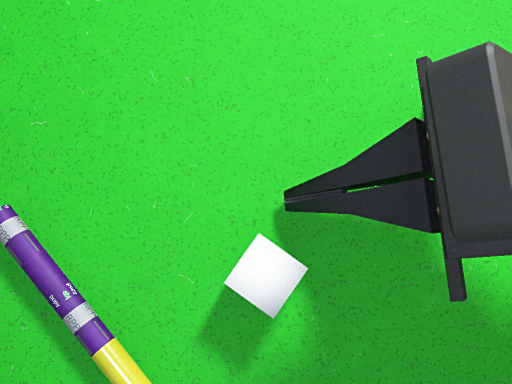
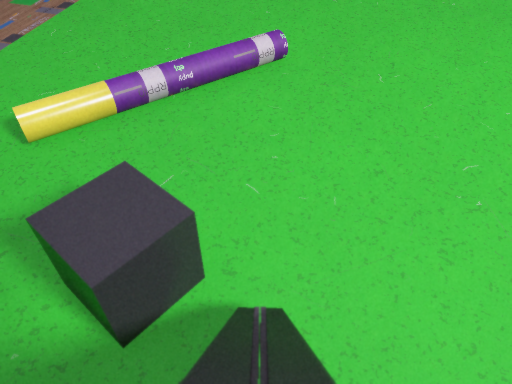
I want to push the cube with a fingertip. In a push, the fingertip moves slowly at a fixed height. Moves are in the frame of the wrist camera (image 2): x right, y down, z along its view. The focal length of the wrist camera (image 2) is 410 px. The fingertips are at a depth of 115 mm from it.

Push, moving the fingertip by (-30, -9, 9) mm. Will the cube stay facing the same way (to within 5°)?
Yes.

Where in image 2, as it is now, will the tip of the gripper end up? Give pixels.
(160, 280)
